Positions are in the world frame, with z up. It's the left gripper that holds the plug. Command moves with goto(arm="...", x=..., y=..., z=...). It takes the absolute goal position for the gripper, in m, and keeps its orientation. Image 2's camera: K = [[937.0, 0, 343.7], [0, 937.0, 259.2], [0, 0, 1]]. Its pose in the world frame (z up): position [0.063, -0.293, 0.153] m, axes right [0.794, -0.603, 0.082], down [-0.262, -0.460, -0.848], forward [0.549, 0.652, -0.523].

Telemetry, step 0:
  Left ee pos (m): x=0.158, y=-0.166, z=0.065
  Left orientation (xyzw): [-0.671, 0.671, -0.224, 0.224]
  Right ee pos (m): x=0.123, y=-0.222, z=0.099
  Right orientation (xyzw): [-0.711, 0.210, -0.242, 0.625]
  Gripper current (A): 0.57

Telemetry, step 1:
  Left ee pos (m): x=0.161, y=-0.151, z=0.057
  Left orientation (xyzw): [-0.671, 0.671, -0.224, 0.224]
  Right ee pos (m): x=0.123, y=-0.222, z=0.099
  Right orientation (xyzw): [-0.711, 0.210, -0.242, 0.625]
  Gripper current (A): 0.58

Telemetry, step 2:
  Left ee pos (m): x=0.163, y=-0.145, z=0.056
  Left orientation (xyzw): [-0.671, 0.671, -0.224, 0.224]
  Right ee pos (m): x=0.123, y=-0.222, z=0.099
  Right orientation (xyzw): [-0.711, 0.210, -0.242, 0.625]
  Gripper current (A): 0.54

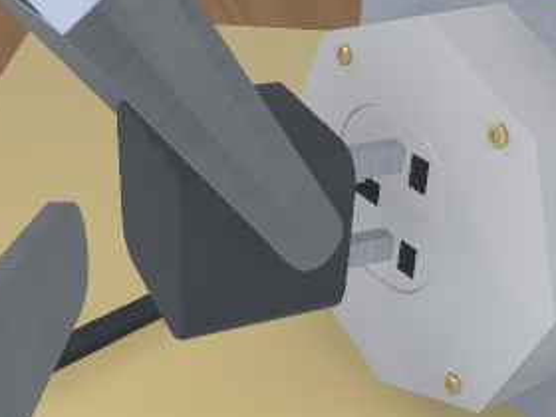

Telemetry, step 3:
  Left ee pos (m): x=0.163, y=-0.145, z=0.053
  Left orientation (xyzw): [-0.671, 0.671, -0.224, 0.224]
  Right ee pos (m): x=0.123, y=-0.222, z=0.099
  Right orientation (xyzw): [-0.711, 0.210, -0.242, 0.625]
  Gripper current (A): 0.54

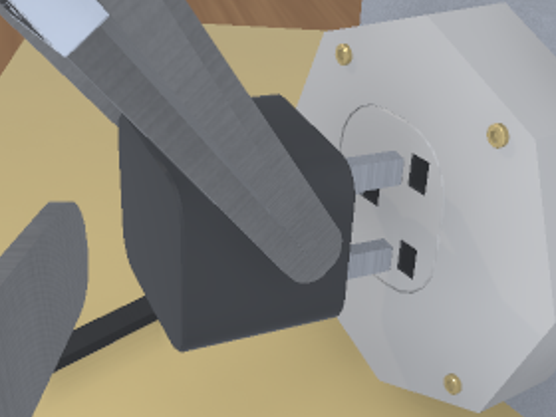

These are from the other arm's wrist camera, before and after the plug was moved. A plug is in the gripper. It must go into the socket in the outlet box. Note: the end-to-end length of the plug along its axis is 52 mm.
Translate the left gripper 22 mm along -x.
goto(arm="left", x=0.141, y=-0.145, z=0.053)
